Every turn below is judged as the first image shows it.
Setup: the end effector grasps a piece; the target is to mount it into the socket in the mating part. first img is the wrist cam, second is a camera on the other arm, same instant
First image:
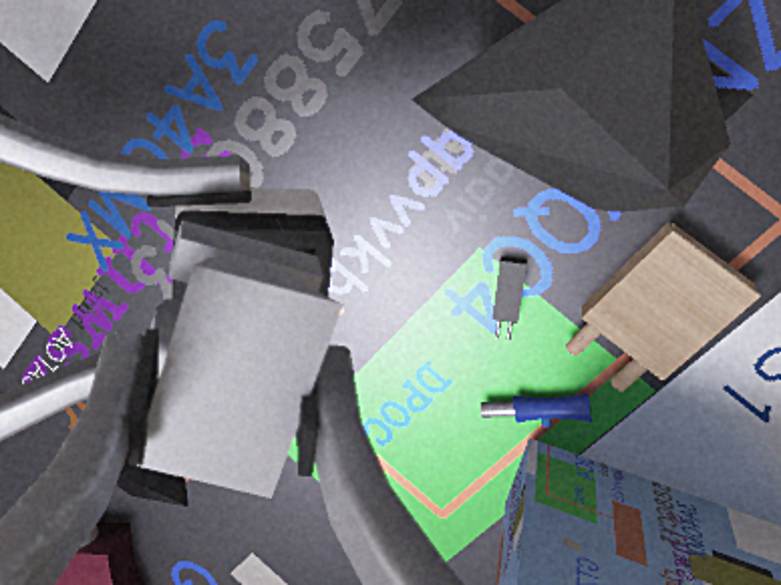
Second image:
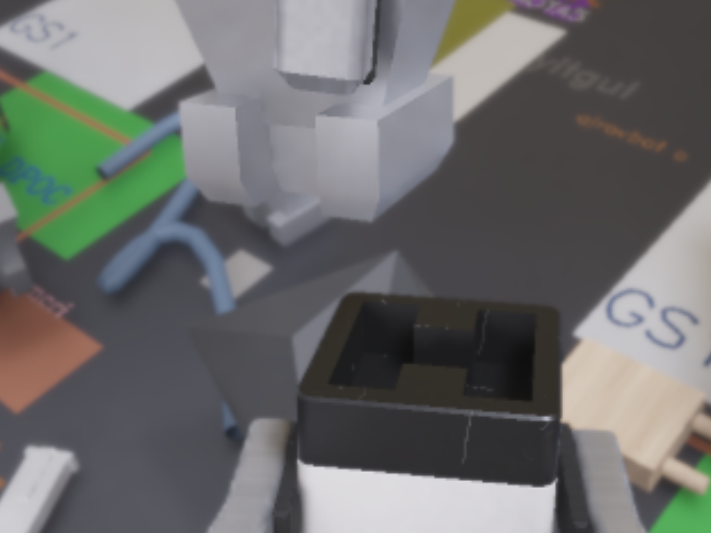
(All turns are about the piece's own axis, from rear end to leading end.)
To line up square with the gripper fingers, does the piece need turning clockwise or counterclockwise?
Counterclockwise

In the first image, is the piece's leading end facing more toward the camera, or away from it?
Away
